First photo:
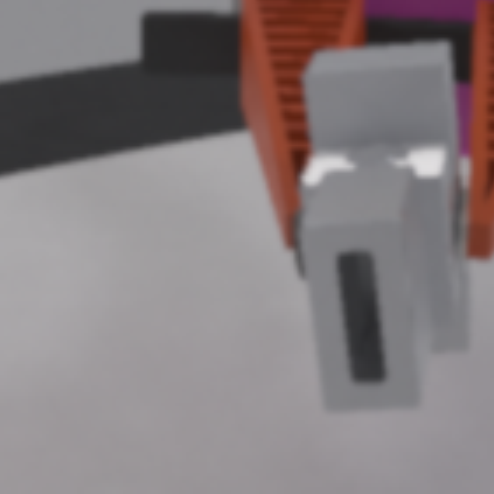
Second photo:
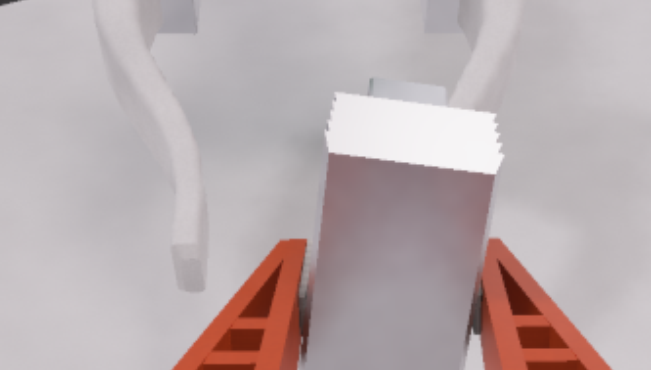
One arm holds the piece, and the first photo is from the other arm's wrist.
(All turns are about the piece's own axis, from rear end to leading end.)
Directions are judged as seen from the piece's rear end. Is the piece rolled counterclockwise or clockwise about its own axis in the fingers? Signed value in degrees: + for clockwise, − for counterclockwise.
8
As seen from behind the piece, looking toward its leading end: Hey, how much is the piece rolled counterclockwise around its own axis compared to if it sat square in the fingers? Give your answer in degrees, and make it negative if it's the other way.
-8
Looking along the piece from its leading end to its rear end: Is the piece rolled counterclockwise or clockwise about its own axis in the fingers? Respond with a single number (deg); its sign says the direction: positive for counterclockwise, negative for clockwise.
8
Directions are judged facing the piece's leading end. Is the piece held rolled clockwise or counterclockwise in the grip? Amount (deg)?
8° counterclockwise
